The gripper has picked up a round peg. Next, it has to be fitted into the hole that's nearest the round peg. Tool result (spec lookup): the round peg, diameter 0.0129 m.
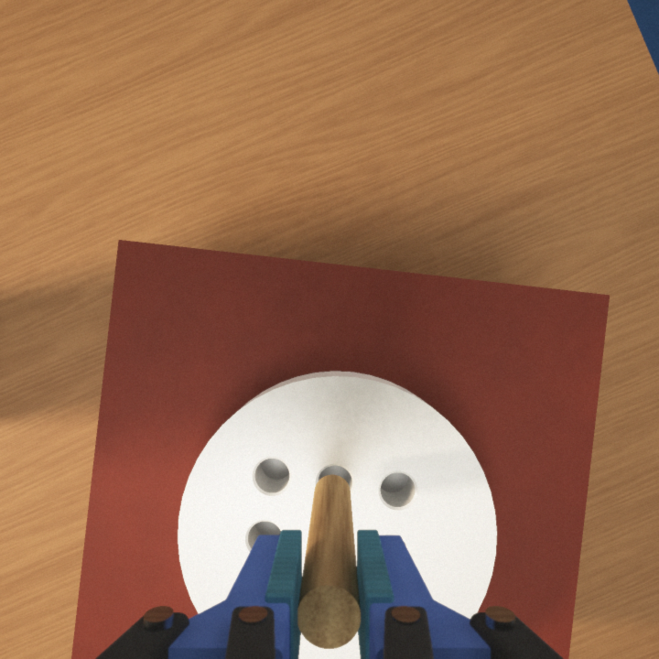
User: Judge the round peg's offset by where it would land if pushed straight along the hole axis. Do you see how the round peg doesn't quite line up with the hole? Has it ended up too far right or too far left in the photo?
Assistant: It's ended up too far left.
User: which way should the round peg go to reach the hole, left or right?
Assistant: right
